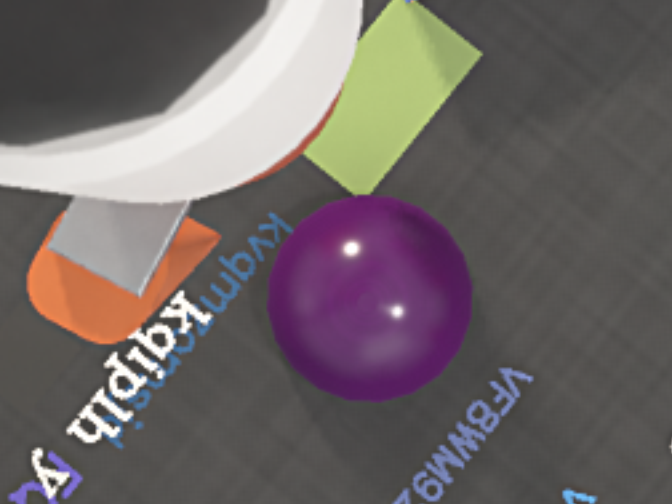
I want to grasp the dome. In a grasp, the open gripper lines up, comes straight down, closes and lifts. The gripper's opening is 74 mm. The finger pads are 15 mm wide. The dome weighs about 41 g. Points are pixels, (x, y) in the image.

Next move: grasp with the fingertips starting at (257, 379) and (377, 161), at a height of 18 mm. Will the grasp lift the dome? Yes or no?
No
